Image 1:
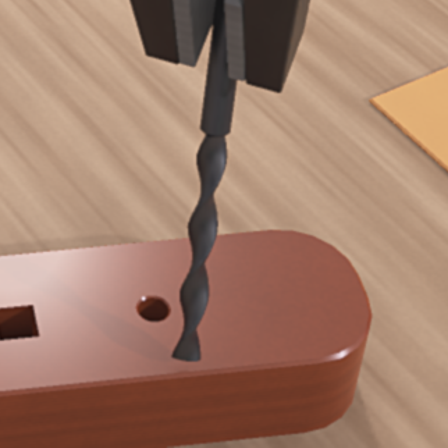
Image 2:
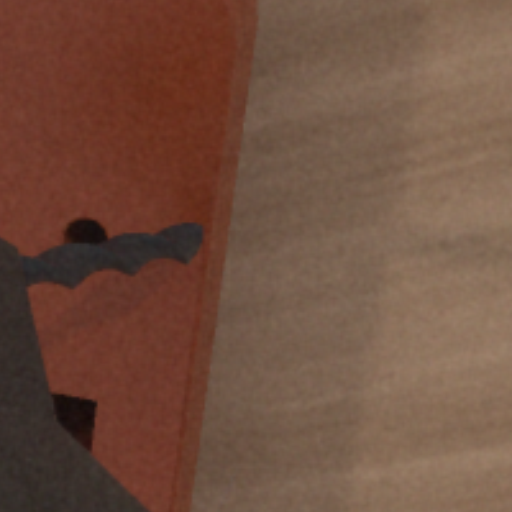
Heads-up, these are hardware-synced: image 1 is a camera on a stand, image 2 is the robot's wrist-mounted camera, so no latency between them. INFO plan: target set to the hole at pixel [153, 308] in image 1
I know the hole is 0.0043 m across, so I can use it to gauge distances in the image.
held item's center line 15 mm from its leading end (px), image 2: (108, 259)
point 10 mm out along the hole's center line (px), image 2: (60, 271)
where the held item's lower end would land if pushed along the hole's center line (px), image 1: (184, 366)
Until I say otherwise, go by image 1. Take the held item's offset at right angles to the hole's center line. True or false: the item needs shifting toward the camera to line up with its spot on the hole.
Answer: False
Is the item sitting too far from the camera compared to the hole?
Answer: No
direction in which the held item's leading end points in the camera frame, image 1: [-0.06, 0.94, 0.33]
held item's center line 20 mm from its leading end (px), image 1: (203, 220)
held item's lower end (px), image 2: (192, 242)
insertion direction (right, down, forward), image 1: [0.03, 0.77, 0.64]
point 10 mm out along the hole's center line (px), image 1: (158, 259)
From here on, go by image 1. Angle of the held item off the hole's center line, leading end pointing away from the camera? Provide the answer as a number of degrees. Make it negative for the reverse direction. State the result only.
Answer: -21
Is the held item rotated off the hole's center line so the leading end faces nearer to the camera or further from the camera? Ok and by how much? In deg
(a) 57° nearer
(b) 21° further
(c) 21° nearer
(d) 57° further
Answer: c
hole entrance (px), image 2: (84, 240)
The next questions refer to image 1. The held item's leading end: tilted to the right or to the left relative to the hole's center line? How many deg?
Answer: 1° left
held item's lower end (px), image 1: (185, 358)
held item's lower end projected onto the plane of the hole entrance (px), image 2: (195, 236)
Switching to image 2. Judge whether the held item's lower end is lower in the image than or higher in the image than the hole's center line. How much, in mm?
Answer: 1.6 mm higher
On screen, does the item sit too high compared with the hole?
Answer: Yes
